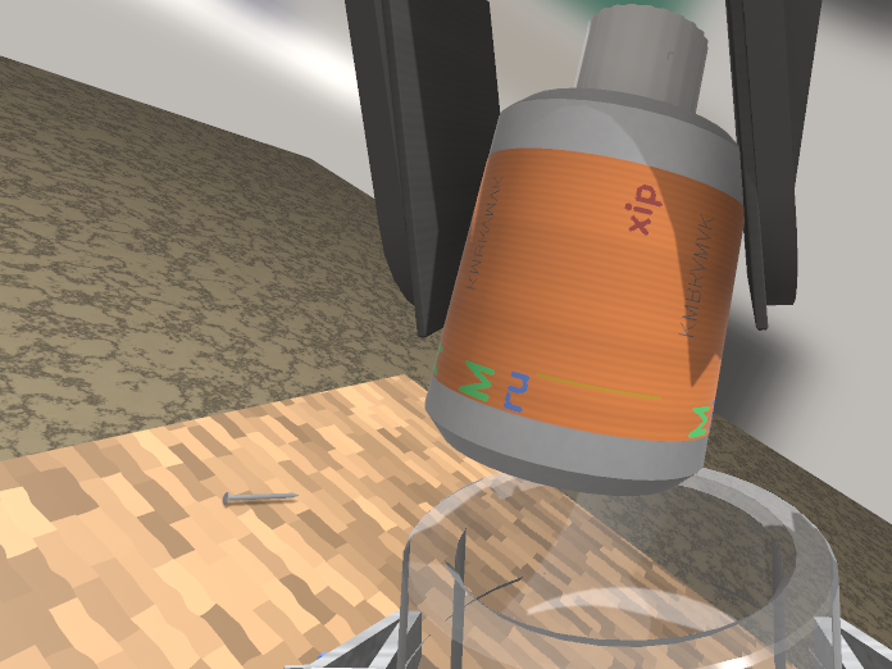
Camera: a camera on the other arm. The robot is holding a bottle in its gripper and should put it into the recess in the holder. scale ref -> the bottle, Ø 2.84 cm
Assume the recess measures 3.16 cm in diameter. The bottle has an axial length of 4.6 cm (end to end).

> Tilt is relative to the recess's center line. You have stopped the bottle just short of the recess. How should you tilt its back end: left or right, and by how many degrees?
Left, 11.2°

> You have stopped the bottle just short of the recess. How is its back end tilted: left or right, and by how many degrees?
Right, 11.2°

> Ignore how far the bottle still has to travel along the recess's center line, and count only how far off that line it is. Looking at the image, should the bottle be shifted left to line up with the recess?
No

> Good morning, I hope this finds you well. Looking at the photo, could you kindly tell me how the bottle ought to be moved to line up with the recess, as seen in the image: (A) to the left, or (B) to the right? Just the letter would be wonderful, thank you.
B

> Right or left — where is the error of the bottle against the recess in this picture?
Left

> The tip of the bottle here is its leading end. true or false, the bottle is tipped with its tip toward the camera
true

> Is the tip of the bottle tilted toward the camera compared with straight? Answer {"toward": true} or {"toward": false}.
{"toward": true}

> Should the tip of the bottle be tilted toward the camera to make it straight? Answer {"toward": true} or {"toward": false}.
{"toward": false}
